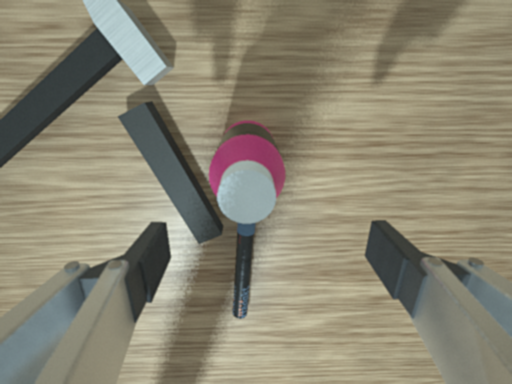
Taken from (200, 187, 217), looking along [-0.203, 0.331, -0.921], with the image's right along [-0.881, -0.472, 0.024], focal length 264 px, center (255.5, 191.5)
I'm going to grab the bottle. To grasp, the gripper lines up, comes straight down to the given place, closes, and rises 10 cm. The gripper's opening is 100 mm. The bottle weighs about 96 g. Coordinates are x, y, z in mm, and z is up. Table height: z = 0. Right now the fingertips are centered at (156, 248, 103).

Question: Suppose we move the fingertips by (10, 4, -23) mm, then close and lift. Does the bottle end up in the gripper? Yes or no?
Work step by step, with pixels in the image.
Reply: Open fingertips: (160, 216) and (332, 215)
Their height above the table: 81 mm
Way in: clear.
The fingers overlap it by 21 mm from their tips.
They meet a corner or a slope.
That's too steep for friction to hold.
Answer: No

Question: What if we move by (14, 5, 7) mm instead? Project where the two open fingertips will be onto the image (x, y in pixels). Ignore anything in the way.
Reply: (132, 244) and (343, 242)

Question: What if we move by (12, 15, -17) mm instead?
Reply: (148, 235) and (323, 234)
